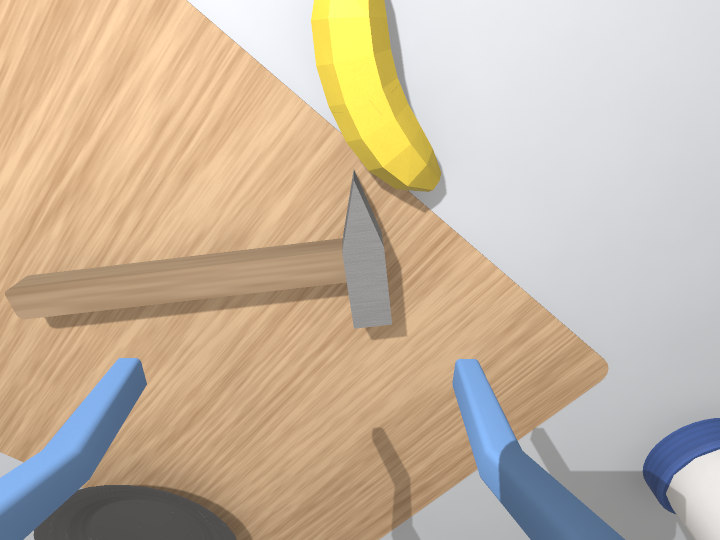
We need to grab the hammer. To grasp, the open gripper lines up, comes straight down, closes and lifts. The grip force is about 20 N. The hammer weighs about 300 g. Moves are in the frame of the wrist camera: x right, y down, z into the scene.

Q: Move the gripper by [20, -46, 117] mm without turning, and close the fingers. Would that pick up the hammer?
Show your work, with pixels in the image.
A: Open fingertips: [289, 233] and [444, 235]
Their height above the table: 18 mm
Way in: clear.
The fingers overlap it by 4 mm from their tips.
Width at the pads: 19 mm
Once gripped, the pads press on it about 15° from head-on.
Weight: about 300 g
Center of mass: [341, 266], 26 mm horizontally from the middle of where it's gripped
The pads can hold that.
Answer: Yes

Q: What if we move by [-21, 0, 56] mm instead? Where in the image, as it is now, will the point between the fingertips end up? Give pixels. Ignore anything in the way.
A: [267, 339]

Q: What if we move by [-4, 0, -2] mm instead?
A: [283, 374]

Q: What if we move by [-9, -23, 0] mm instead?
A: [266, 288]

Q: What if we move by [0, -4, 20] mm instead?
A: [308, 346]
